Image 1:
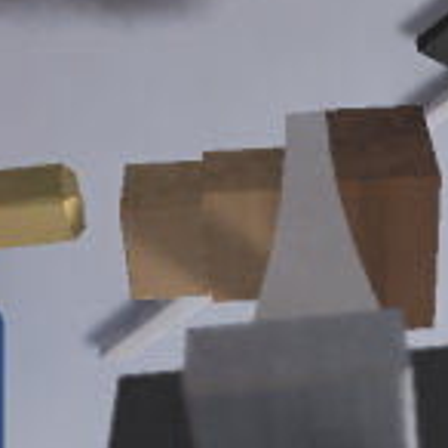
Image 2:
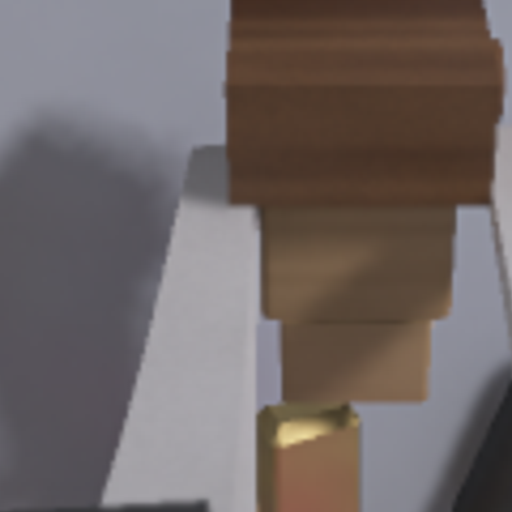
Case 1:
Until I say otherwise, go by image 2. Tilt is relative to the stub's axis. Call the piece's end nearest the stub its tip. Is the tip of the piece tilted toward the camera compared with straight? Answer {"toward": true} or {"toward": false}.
{"toward": false}
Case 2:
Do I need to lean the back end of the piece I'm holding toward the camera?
No.
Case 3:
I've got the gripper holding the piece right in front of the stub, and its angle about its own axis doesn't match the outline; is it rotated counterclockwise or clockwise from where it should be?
It's rotated 23° clockwise from where it should be.
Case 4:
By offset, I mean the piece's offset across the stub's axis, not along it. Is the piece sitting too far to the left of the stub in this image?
No
